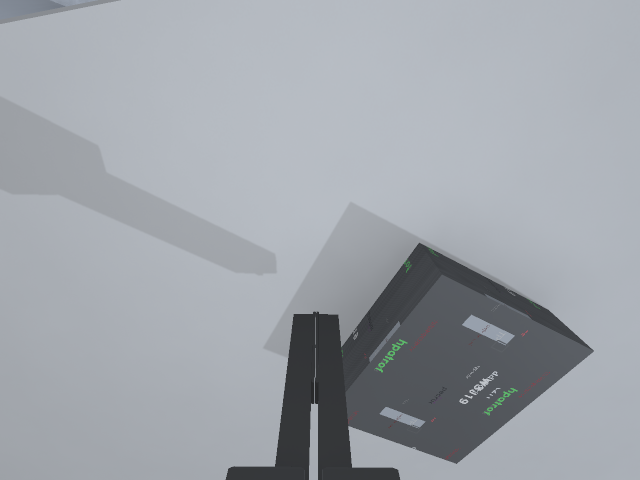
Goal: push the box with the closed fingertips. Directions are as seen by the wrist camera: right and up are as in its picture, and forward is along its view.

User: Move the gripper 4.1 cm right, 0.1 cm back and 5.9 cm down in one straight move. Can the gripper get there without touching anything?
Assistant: Yes.

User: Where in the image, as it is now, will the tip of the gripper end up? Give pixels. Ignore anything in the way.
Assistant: (404, 449)
